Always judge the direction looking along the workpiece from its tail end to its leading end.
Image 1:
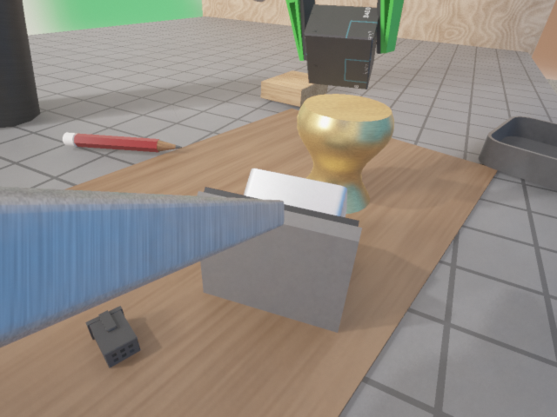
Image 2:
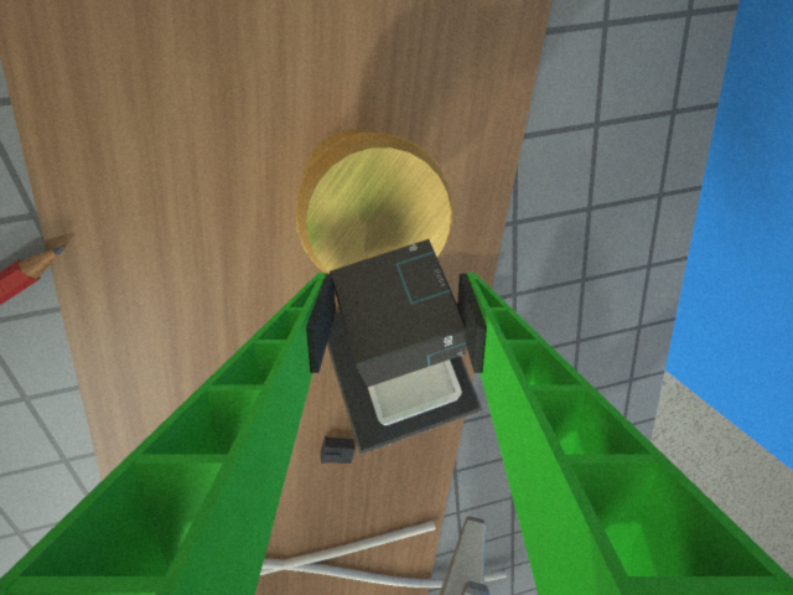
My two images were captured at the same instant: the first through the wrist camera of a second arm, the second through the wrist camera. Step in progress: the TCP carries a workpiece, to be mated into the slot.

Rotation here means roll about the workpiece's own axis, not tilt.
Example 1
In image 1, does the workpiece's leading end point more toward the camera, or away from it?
toward
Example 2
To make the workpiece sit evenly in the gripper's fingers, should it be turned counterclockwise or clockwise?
clockwise
